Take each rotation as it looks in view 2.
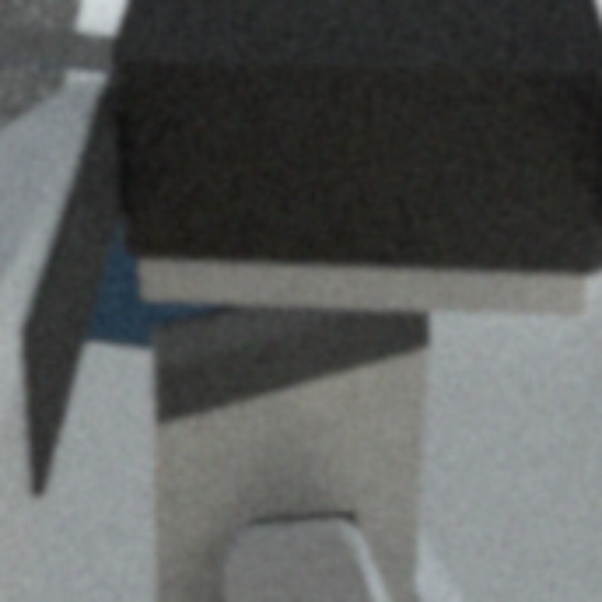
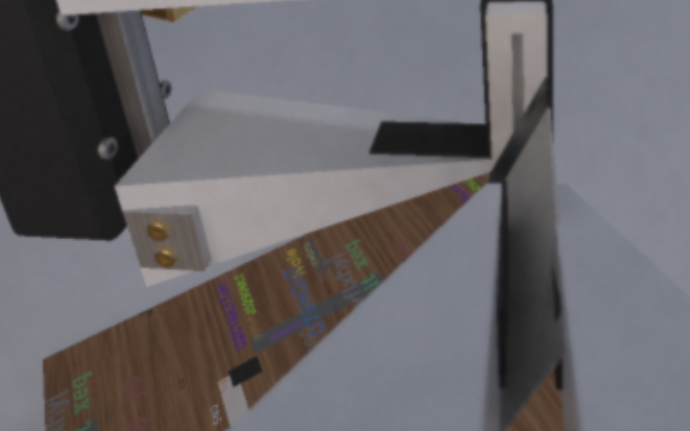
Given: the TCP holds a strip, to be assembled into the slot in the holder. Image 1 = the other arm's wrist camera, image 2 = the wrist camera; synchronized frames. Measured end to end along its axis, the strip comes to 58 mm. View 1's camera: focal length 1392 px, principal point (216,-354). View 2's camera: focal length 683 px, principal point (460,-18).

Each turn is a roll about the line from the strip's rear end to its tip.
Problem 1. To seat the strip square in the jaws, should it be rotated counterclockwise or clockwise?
Counterclockwise
